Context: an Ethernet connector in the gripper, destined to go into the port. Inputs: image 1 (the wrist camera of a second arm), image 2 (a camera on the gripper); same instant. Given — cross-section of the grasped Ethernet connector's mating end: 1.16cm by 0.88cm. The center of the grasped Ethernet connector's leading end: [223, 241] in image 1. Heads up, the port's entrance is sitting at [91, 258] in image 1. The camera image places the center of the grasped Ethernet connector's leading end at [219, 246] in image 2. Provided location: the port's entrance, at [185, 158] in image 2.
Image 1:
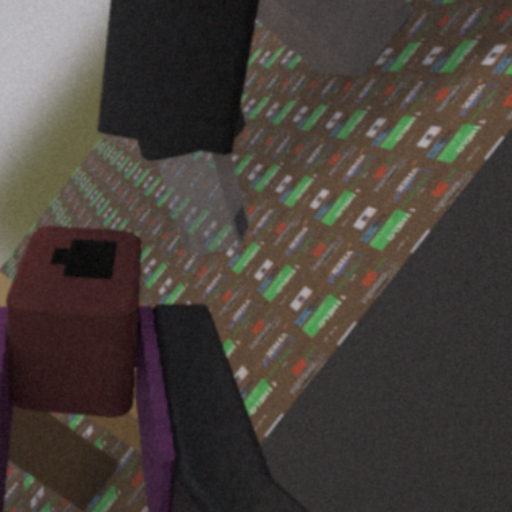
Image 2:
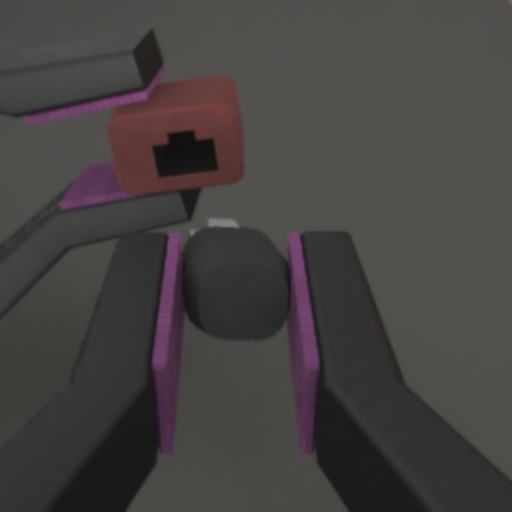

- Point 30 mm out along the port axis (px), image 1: [94, 56]
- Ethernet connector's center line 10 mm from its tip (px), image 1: [204, 176]
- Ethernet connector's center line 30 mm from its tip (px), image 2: [239, 293]
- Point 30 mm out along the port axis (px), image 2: [170, 246]
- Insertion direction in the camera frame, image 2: [0.03, -0.34, 0.94]
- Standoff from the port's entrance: 2.2 mm
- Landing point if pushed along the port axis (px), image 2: [219, 240]
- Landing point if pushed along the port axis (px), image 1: [222, 254]

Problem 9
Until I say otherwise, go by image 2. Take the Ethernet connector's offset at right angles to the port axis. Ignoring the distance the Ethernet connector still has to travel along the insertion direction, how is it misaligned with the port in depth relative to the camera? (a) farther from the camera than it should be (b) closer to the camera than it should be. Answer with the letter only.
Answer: a

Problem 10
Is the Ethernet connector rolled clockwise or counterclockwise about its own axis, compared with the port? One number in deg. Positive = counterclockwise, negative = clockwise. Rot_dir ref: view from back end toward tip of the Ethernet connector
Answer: -13

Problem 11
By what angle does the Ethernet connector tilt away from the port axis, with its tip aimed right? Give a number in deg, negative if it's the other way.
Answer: -6

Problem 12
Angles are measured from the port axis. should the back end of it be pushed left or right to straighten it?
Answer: left

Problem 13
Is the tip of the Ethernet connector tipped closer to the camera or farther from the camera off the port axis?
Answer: Farther

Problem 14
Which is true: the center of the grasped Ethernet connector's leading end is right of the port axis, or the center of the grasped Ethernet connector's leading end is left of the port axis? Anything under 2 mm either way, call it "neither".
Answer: Right

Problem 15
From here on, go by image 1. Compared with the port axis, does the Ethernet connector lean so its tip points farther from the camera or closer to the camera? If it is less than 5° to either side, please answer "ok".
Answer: Closer
